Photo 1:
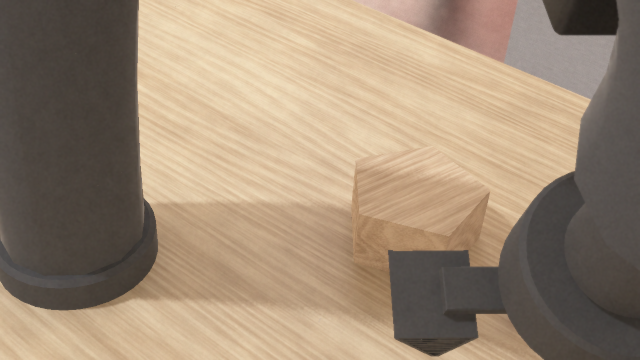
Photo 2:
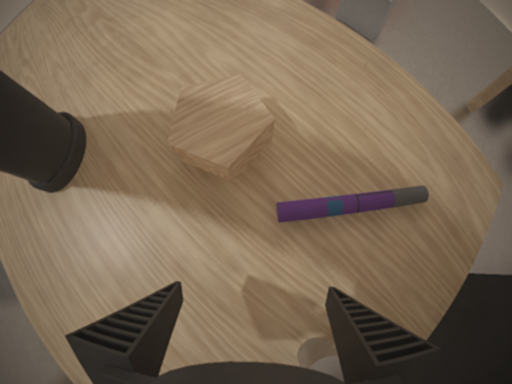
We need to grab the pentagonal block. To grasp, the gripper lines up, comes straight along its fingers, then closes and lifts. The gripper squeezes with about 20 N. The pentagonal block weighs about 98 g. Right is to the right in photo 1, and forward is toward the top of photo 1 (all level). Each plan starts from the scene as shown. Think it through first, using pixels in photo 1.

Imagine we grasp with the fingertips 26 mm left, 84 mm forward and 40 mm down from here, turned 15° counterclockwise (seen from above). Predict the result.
Open fingertips: (368, 282) and (509, 253)
Their height above the table: 10 mm
Way in: clear.
The fingers overlap it by 22 mm from their tips.
They meet a corner or a slope.
That's too steep for friction to hold.
Answer: It slips out as the fingers close.

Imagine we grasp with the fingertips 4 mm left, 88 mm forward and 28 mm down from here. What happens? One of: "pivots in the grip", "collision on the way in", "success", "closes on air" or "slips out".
Open fingertips: (404, 248) and (557, 247)
Their height above the table: 23 mm
Way in: a finger hits the pentagonal block at (406, 229).
Answer: collision on the way in

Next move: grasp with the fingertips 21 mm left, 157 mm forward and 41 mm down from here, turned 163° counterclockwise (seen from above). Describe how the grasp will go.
Open fingertips: (367, 173) and (503, 199)
Their height above the table: 10 mm
Way in: clear.
The fingers overlap it by 23 mm from their tips.
They meet a corner or a slope.
That's too steep for friction to hold.
Answer: It slips out as the fingers close.

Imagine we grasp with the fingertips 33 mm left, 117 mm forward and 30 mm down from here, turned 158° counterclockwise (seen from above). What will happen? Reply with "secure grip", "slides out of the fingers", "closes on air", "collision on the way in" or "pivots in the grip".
Open fingertips: (353, 196) and (498, 233)
Their height above the table: 20 mm
Way in: a finger hits the pentagonal block at (361, 157).
Answer: collision on the way in

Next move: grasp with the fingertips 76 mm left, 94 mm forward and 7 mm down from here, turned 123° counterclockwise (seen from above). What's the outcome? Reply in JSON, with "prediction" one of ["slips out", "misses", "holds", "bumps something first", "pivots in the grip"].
Open fingertips: (309, 166) and (408, 254)
Their height above the table: 43 mm
Way in: clear.
Between the pads: nothing. They close 3 mm short of it.
Answer: {"prediction": "misses"}

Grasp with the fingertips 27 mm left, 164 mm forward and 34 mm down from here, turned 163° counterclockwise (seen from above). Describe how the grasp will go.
Open fingertips: (359, 157) and (495, 182)
Their height above the table: 17 mm
Way in: clear.
The fingers overlap it by 9 mm from their tips.
They only catch its edge, so the first finger pushes it aside.
Answer: A finger catches its edge, and pushes it aside.
